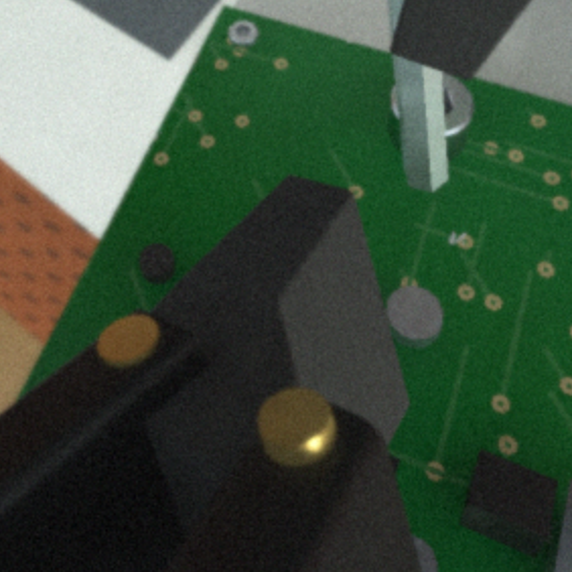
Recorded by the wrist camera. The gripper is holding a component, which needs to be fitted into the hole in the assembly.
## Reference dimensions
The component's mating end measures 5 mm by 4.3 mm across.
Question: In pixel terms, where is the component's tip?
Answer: (425, 176)
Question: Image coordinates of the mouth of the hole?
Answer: (432, 100)
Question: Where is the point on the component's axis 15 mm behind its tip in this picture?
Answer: (419, 88)
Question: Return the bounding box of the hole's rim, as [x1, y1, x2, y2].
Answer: [412, 84, 452, 117]
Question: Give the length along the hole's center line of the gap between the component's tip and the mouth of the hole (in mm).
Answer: 8.2 mm
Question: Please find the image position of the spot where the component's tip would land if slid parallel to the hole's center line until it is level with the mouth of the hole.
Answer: (419, 212)
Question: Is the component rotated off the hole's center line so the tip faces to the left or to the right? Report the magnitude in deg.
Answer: right, 9 degrees
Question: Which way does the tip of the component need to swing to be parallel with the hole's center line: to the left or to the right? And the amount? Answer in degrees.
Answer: left, 9 degrees
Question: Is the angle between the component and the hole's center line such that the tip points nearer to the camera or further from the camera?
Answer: nearer
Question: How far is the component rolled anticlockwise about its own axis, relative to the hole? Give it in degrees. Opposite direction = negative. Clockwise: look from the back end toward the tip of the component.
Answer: 0
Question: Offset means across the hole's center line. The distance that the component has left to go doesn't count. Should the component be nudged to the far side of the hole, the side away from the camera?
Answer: Yes
